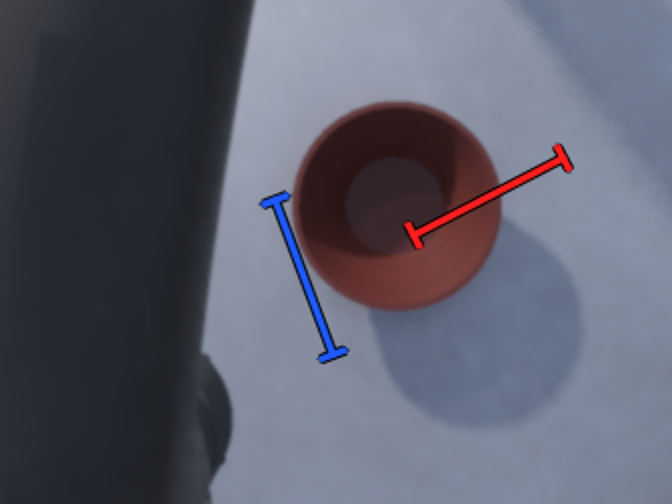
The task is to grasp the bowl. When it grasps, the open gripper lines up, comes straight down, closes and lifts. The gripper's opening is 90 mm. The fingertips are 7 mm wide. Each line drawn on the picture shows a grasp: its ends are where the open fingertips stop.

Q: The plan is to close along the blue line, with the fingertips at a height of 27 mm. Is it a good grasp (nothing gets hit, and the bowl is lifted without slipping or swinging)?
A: No
